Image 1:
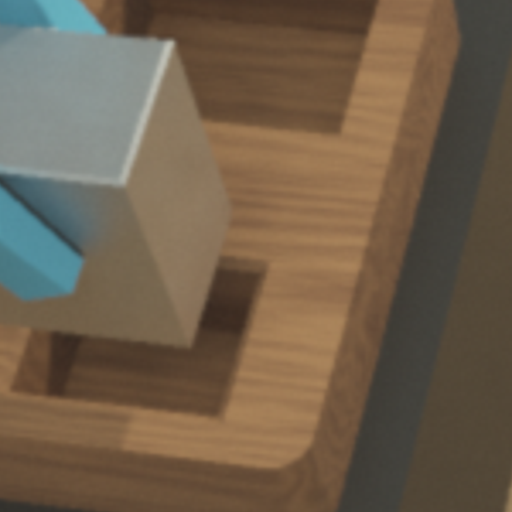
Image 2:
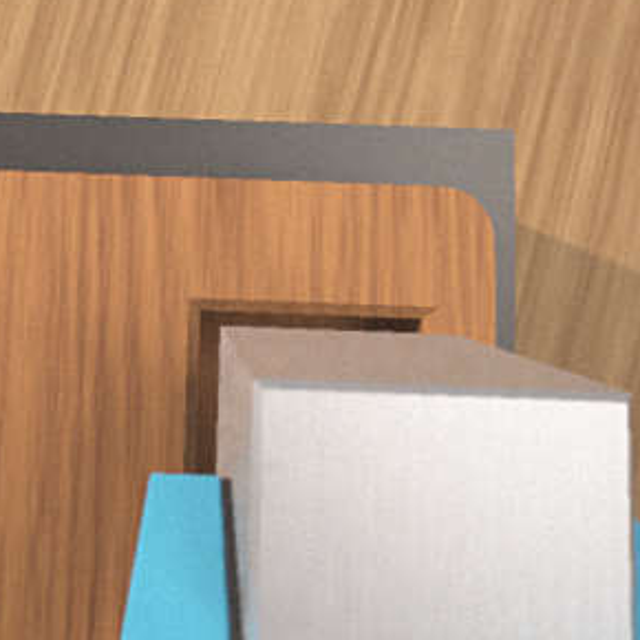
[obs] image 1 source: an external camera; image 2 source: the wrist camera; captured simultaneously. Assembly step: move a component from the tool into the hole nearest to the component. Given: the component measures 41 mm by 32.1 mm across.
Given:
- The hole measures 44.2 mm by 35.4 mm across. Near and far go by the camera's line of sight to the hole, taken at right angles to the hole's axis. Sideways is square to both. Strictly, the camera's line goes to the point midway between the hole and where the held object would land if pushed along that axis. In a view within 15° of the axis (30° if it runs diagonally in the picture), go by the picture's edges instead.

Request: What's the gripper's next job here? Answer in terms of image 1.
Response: It's lined up and straight, so slide it straight in.
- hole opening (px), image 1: (134, 326)
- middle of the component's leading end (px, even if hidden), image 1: (113, 268)
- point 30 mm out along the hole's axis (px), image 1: (98, 245)
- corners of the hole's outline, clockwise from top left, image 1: (56, 244), (259, 267), (215, 413), (6, 387)
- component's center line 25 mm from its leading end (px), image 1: (80, 195)
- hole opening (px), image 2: (310, 460)
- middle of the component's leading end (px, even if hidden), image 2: (336, 485)
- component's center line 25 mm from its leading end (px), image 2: (372, 538)
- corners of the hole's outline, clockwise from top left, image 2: (200, 310), (426, 319), (424, 615), (191, 605)
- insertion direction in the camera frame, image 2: [0.02, 0.12, 0.99]
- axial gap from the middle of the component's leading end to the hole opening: 22.3 mm
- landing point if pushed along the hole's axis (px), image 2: (312, 452)
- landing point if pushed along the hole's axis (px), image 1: (139, 328)
